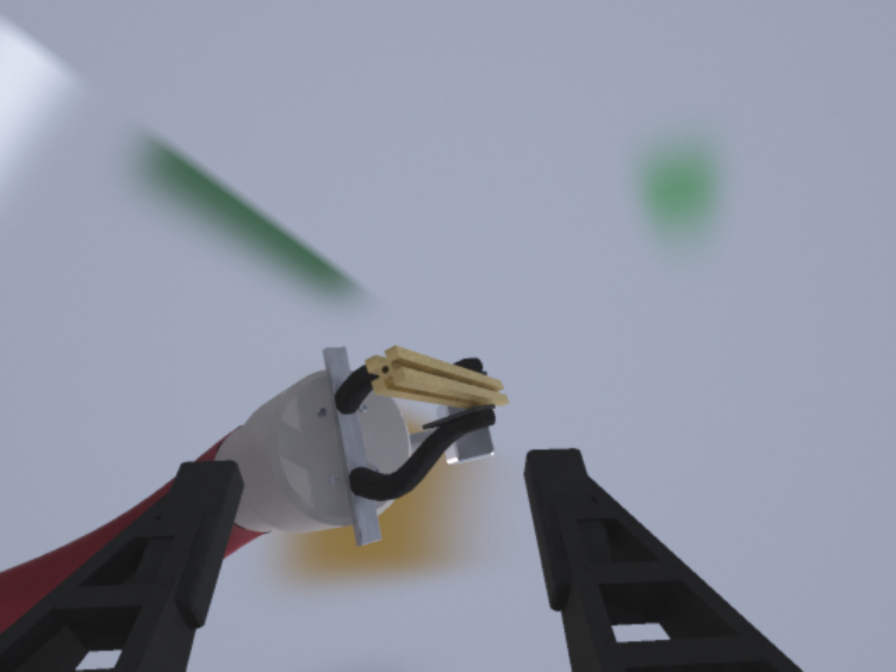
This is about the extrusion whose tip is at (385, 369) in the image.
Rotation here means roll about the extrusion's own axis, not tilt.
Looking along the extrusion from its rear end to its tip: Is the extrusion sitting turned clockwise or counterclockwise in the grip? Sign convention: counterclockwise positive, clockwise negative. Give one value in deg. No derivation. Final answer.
-8

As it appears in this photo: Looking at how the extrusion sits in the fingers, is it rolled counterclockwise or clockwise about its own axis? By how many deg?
Counterclockwise, 8 deg

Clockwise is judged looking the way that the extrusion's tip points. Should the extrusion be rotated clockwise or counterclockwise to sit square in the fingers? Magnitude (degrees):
Counterclockwise, 8 deg

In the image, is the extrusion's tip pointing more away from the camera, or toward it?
Toward

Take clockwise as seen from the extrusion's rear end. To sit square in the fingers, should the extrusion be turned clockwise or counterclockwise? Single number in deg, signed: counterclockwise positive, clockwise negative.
8
